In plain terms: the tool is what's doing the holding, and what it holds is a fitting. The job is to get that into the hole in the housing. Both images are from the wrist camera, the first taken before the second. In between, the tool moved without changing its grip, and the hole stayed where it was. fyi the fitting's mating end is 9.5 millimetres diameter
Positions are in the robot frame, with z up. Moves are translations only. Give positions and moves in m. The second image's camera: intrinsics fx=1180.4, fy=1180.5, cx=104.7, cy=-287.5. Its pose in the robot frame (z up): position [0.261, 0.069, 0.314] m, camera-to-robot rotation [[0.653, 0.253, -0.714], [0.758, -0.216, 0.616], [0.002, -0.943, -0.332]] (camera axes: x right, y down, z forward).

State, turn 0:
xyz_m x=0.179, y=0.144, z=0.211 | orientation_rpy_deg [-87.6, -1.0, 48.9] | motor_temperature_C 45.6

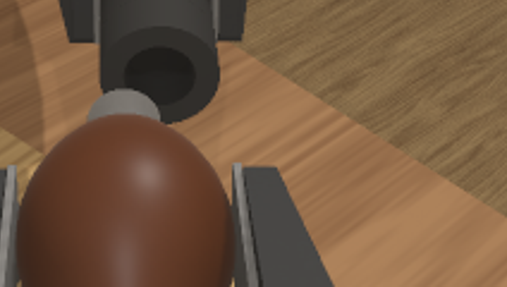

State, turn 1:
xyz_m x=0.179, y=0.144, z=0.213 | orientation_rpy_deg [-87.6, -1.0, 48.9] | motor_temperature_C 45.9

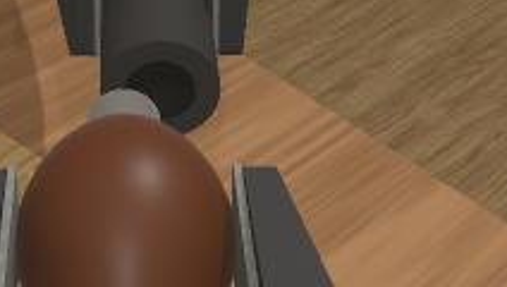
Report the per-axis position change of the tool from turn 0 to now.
x=0.000, y=0.000, z=0.002
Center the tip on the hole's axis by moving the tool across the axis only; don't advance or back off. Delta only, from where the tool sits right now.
x=0.003, y=0.004, z=0.000
